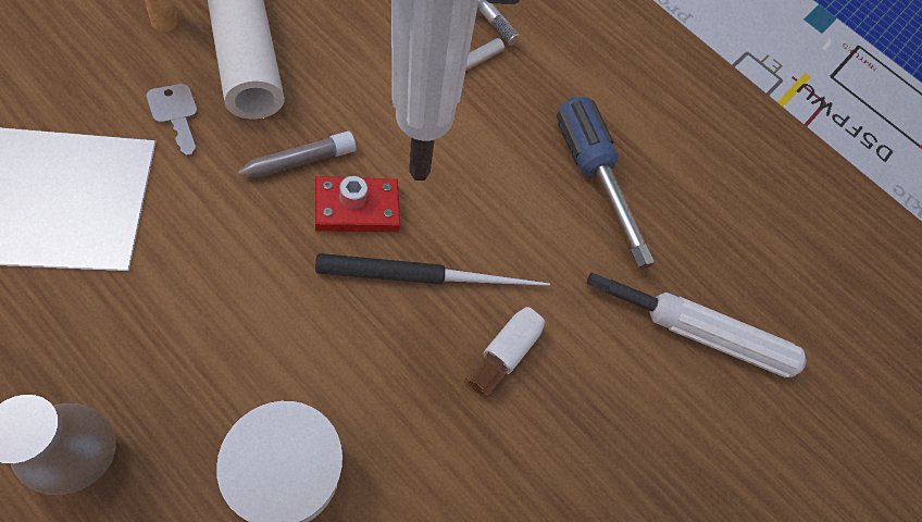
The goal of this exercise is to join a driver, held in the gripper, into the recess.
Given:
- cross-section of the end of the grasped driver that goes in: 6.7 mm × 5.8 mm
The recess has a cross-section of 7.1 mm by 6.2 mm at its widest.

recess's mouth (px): [353, 187]
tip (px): [419, 172]
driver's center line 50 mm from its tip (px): [427, 84]
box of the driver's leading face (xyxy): [409, 163, 429, 181]
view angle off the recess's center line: 32 degrees
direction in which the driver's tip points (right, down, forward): [-0.10, 0.28, 0.95]
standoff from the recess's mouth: 73.0 mm
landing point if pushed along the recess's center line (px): [395, 268]
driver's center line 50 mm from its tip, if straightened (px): [448, 59]
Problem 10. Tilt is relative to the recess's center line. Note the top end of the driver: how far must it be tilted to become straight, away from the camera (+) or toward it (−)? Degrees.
10°
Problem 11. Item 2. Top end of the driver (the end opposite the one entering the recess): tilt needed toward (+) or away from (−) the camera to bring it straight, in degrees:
-10°
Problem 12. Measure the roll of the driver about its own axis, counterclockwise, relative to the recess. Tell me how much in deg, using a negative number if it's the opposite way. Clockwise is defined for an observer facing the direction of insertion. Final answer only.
-3
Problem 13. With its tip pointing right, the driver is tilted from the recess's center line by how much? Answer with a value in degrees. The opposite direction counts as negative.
+5
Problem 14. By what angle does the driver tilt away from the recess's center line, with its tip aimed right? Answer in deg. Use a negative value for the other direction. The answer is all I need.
+5
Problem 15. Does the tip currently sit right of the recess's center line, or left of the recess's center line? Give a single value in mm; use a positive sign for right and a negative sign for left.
+22.8
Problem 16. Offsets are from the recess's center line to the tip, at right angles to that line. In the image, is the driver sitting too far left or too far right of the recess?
Right
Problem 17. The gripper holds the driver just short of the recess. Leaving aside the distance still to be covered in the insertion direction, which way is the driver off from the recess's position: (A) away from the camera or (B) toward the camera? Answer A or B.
B
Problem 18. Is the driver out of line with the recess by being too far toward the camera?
Yes
